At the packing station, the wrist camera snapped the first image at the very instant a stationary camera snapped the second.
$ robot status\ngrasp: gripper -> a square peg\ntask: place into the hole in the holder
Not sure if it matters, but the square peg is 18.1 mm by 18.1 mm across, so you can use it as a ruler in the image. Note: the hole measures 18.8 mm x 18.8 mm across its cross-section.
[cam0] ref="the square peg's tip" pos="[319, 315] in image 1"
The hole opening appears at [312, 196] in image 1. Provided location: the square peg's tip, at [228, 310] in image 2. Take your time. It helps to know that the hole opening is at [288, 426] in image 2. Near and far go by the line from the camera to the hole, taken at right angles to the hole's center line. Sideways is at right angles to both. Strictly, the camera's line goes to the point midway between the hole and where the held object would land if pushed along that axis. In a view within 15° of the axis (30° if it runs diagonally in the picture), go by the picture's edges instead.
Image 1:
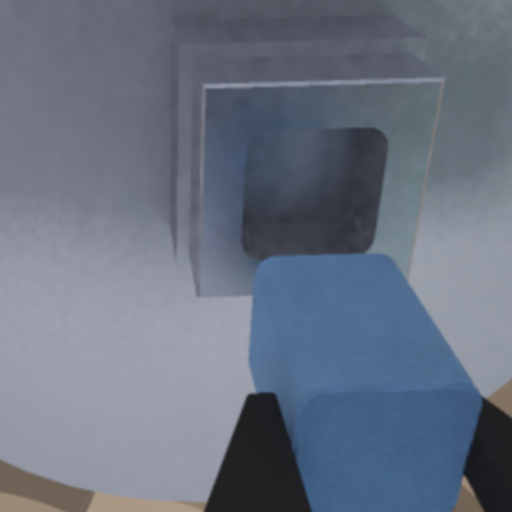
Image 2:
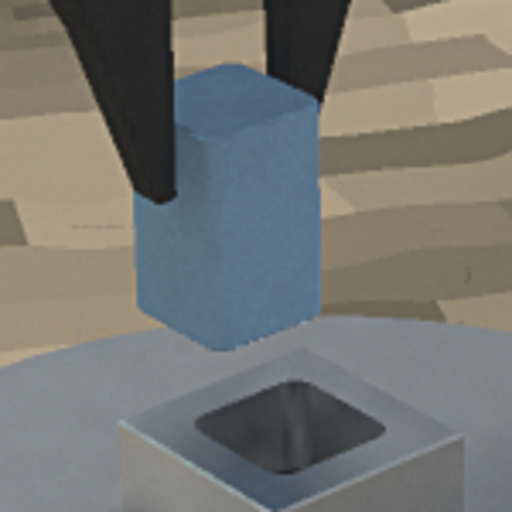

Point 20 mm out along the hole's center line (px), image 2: [286, 285]
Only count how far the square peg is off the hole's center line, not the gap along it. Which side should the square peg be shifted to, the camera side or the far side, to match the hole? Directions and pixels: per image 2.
The camera side, 9.5 mm.
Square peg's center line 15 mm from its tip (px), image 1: [346, 379]
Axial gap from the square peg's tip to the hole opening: 11.7 mm
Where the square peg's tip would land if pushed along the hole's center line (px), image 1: [301, 274]
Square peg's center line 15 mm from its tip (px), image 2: [226, 204]
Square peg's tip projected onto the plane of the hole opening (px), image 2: [231, 390]
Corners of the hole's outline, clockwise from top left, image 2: [183, 422], [297, 375], [395, 430], [279, 479]
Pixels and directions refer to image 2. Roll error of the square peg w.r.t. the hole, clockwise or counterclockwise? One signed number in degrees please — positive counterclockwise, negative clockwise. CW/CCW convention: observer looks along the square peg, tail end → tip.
0
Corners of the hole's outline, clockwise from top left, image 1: [247, 130], [391, 126], [372, 257], [240, 260]
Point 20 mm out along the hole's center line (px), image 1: [348, 262]
